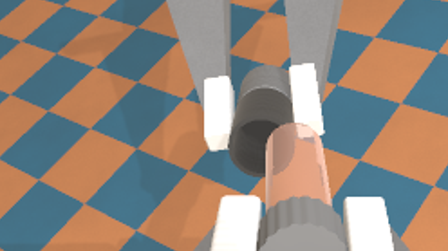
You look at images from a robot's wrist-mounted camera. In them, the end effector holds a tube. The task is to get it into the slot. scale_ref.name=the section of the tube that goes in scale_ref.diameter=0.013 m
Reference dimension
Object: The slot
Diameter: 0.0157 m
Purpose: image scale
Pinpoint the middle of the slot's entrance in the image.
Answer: (261, 146)
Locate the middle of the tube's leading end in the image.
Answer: (294, 147)
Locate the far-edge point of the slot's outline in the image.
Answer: (259, 173)
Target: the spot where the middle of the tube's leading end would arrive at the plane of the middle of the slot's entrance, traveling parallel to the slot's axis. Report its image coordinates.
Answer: (295, 102)
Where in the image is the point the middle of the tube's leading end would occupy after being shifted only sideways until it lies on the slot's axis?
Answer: (254, 197)
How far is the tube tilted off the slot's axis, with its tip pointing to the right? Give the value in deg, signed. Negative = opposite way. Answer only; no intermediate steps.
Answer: -2
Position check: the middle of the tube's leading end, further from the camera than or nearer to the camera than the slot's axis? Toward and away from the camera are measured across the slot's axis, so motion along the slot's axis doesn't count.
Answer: Nearer
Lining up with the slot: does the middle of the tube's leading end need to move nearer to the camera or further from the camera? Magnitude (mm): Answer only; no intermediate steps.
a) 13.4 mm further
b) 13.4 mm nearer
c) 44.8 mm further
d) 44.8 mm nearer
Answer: a
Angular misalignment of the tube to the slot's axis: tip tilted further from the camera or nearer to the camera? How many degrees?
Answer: 0°
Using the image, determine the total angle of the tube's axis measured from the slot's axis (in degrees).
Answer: 2
